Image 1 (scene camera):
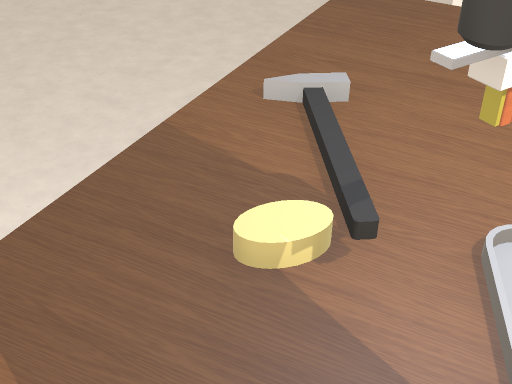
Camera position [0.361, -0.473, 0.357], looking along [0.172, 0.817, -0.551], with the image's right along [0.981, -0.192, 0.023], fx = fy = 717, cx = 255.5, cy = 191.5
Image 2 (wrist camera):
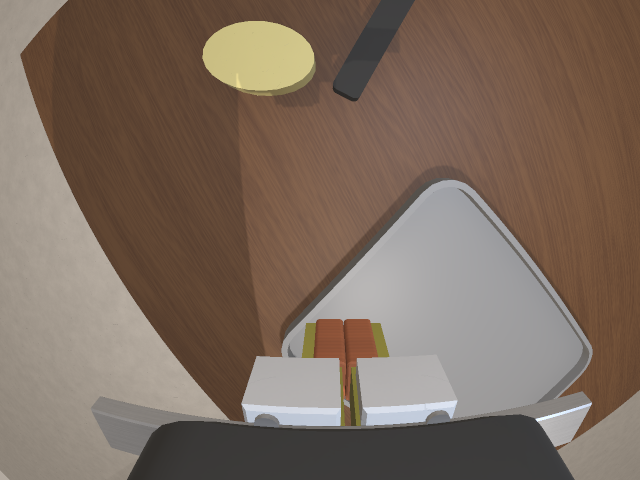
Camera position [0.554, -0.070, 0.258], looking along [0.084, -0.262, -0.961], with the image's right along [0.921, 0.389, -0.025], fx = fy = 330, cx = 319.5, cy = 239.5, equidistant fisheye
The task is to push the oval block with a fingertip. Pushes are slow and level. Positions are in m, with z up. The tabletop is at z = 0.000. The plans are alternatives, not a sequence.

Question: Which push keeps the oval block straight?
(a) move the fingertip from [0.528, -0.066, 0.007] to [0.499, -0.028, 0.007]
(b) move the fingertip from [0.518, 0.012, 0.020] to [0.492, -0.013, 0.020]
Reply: (b)
